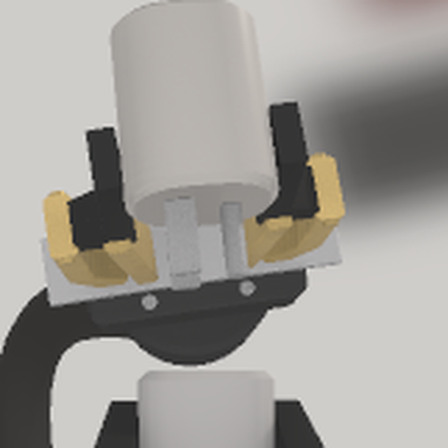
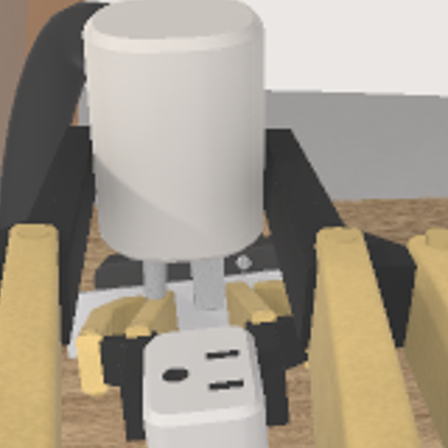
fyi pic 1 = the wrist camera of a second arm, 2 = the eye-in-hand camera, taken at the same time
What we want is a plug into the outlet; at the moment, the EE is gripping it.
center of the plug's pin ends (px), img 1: (210, 279)
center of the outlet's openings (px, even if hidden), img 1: (203, 374)
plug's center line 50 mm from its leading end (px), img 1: (187, 70)
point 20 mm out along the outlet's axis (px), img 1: (202, 280)
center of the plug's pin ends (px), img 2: (183, 293)
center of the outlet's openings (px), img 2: (201, 372)
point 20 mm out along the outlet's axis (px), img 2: (192, 293)
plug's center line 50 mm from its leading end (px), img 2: (175, 71)
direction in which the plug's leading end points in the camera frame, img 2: [0.06, 0.88, 0.46]
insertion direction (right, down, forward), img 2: [0.14, 0.92, 0.36]
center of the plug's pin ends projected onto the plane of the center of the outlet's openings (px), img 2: (193, 372)
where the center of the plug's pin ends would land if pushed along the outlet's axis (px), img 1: (211, 373)
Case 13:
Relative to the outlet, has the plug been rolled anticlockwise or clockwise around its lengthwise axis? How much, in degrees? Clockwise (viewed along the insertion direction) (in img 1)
0°
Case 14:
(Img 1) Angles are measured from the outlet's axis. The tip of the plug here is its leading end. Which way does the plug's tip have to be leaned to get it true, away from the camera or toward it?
Away
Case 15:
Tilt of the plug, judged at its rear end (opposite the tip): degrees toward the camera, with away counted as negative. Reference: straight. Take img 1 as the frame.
-6°
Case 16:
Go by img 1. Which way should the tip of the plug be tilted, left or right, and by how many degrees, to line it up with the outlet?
Left, 5 degrees
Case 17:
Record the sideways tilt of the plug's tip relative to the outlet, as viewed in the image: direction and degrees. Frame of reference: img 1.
Right, 5°
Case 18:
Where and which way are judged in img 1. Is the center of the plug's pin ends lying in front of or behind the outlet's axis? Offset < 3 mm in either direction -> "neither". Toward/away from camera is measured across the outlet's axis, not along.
neither
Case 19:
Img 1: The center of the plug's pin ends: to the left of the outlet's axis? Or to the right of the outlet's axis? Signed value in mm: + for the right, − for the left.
1.8
